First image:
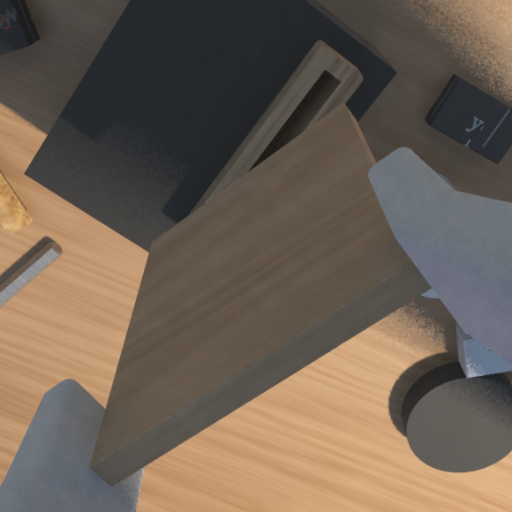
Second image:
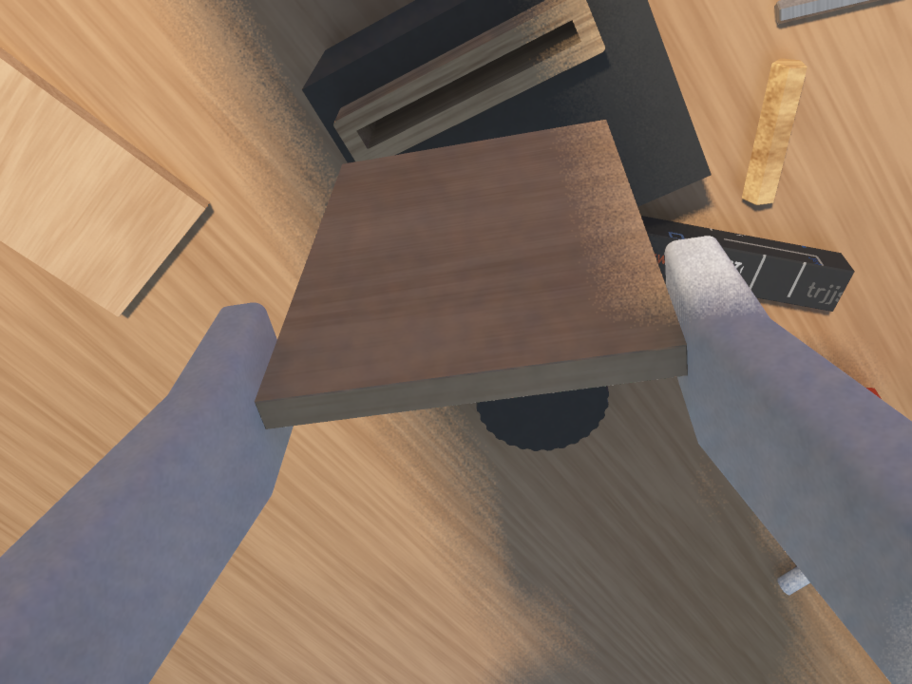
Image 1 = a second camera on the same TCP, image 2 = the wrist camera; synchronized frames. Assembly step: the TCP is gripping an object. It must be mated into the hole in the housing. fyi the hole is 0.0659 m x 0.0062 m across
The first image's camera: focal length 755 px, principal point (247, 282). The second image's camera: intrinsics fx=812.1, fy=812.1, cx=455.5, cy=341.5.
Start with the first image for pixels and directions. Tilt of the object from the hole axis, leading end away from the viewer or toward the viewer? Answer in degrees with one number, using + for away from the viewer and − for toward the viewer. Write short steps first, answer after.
If it were straight, the object would be seen about 19° from end-on
It's seen about 20° from end-on
Its tail end leans 20 - 19 = 1° away from the viewer, so its leading end points toward the viewer
So: -1
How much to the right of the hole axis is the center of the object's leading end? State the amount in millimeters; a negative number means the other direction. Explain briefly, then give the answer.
Leading end at (249, 183), hole at (266, 162)
Gap along the axis ≈ 30.9 mm
Pushed straight in, it lands at (249, 149)
Its miss has a component of 16.7 px to the left
Scale that way ≈ 3.22 px/mm
Offset = 16.7 / 3.22 = 5.2 mm
So: -5.2
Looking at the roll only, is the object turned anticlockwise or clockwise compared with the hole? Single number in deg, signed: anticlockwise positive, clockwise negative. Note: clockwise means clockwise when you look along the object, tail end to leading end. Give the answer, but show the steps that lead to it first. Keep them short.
Across its leading end, its midline runs from (158, 249) to (349, 110)
Matched to the hole, that would run from (183, 270) to (324, 84)
So it's rolled about 17° clockwise
So: -17
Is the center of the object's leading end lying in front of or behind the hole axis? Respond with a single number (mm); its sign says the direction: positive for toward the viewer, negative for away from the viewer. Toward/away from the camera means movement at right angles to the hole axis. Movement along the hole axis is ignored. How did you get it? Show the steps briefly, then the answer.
The first image: leading end at (249, 183), hole at (266, 162)
The second image: leading end at (473, 152), hole at (464, 87)
Let g be the gap along the axis, d the offset away from the first image's camera, and s the offset to the right in the first image
s ≈ -5.2 mm
In the first image it looks 5.1 mm out along the axis: 0.31 g + 0.95 d + 0.03 s = 5.1
In the second image it looks 15.1 mm out along the axis: 0.3 g - 0.9 d - 0.32 s = 15.1
Solving: g = 31.0 mm, d = -4.6 mm
So: 4.6
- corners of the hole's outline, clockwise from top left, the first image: (325, 69), (341, 81), (214, 246), (199, 236)
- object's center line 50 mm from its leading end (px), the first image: (250, 263)
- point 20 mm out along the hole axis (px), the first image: (268, 184)
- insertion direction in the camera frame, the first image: [0.00, -0.45, 0.89]
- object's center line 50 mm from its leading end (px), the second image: (470, 249)
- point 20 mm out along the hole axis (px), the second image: (462, 112)
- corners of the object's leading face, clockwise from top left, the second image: (342, 163), (605, 119), (607, 141), (348, 184)
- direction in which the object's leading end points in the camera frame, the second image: [0.03, -0.57, 0.82]
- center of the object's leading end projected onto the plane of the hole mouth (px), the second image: (475, 110)
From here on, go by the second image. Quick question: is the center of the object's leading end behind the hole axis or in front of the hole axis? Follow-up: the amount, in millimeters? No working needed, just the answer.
behind, 6.1 mm
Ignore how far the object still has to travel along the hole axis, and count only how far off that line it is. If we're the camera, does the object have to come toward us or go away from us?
toward us
